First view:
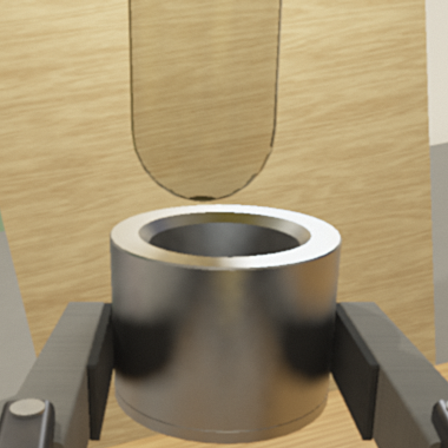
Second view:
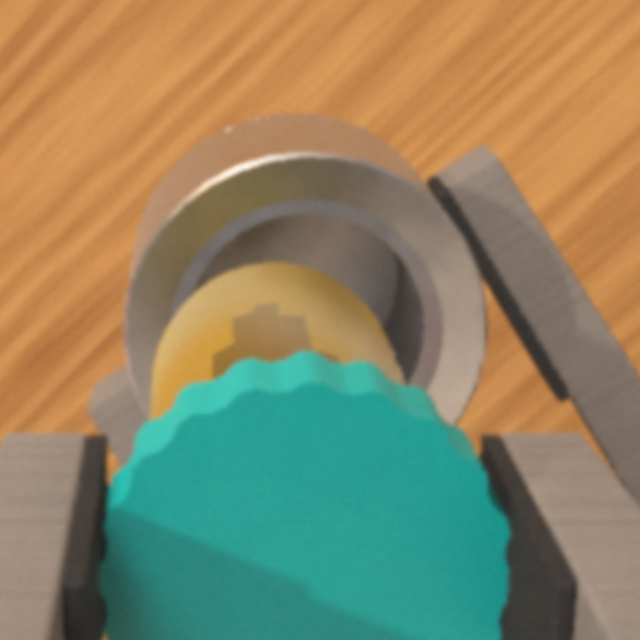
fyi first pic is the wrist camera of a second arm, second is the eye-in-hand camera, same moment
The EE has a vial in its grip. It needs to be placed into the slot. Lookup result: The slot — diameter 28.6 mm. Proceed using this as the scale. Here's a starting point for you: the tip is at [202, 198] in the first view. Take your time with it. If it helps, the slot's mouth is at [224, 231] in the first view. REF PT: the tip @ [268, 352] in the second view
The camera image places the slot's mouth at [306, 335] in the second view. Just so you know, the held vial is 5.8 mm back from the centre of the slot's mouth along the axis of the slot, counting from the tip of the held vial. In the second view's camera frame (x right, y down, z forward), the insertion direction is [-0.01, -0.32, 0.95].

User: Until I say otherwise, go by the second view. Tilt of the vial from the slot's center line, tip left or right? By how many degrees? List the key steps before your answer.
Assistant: Tip at [268, 352]
50 mm back along its center line: [293, 508]
If it were straight, that would be at [293, 508]
The difference has a component of 0.0 px left
At about 11.43 px/mm, that's 0.0 / 11.43 = 0.0 mm
Its rear end leans asin(0.0 / 50) = 0° that way
Final answer: 0°
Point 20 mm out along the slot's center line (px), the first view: [227, 122]
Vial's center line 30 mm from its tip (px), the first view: [204, 27]
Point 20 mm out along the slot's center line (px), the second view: [318, 385]
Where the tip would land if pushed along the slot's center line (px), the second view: [266, 338]
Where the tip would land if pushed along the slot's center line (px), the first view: [202, 228]

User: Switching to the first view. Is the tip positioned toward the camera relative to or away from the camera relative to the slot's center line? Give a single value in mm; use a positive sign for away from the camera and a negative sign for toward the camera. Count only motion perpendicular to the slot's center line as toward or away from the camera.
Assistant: 2.0

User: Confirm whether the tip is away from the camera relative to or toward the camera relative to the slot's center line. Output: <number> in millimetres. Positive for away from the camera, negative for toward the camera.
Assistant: 2.0
